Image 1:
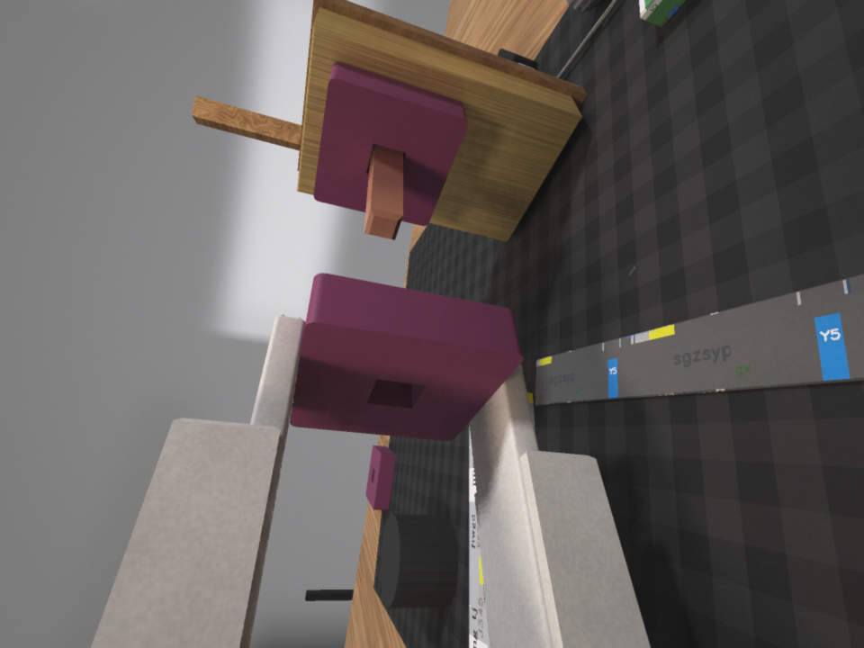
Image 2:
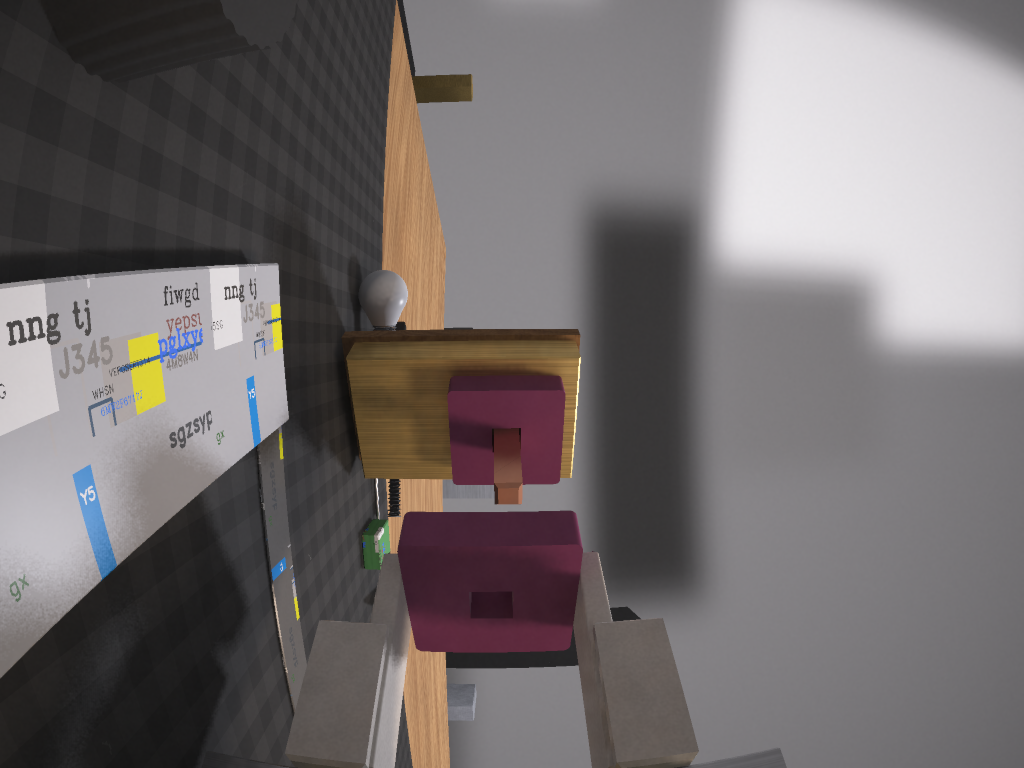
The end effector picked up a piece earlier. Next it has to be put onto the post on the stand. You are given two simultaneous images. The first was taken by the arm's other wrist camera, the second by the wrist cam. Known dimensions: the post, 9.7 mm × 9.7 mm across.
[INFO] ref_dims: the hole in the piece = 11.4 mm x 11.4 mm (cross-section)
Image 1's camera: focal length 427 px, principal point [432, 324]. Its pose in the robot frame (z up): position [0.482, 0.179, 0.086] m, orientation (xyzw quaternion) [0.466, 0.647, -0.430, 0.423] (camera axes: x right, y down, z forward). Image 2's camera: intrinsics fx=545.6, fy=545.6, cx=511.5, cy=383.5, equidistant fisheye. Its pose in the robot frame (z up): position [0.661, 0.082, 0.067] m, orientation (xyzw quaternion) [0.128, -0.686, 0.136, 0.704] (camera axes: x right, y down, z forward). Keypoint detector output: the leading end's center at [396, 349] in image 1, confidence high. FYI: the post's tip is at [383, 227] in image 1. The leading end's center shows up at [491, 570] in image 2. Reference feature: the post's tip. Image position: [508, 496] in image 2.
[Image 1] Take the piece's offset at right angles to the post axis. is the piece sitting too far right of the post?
yes
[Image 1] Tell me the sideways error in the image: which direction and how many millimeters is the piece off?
Right, 4.4 mm
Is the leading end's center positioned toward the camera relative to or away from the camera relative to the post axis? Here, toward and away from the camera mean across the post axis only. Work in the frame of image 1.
Away
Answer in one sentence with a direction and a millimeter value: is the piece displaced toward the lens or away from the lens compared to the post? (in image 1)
It is displaced 6.2 mm away from the lens.
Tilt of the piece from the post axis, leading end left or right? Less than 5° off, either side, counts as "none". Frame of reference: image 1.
none
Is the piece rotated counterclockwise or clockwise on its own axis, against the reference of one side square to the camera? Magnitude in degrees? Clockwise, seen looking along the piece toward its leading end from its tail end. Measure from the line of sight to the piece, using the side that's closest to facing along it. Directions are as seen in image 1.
Clockwise, 14°
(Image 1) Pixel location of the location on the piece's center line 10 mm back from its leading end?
[395, 384]
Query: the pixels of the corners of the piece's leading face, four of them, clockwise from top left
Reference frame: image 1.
[314, 269], [516, 308], [449, 401], [296, 382]
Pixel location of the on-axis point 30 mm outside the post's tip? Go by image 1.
[379, 303]
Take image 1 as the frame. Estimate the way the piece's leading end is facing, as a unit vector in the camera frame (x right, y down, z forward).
[-0.04, -0.78, 0.62]
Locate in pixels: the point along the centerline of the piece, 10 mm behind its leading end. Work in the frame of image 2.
[491, 597]
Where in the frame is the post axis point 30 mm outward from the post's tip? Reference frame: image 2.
[510, 558]
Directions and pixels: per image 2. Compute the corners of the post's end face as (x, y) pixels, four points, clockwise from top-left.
[498, 488], [518, 488], [518, 503], [498, 504]
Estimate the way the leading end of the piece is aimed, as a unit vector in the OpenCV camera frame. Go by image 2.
[-0.03, -0.46, 0.89]
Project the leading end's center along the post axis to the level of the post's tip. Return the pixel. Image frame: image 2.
[491, 484]
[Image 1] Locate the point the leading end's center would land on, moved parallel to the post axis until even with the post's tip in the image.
[397, 244]
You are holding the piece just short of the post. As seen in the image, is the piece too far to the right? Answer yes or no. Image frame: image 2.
No
